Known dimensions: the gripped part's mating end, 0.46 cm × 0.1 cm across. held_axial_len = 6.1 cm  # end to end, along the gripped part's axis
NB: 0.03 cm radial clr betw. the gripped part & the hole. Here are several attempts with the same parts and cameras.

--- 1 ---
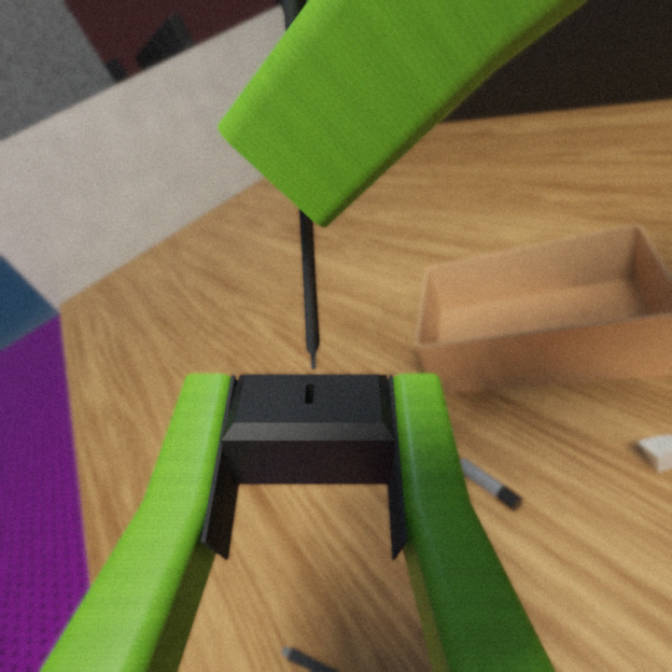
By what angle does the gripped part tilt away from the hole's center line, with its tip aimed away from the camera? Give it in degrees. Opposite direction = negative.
0
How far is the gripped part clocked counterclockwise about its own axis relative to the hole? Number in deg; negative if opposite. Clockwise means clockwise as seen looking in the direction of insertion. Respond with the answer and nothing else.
0
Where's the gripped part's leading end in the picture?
[314, 363]
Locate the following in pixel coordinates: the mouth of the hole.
[309, 393]

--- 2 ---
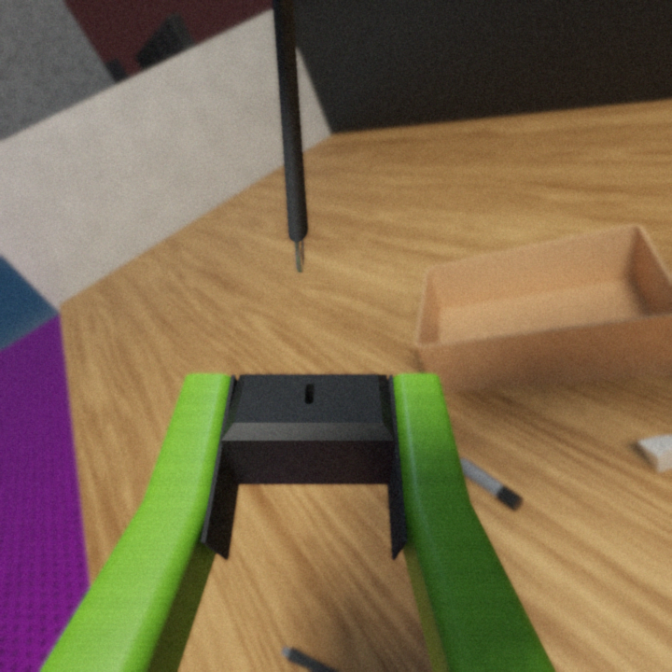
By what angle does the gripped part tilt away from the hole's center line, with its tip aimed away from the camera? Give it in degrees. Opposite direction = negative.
0
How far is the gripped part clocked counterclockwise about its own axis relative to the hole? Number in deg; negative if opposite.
0
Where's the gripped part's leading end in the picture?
[300, 266]
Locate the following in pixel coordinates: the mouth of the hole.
[309, 393]
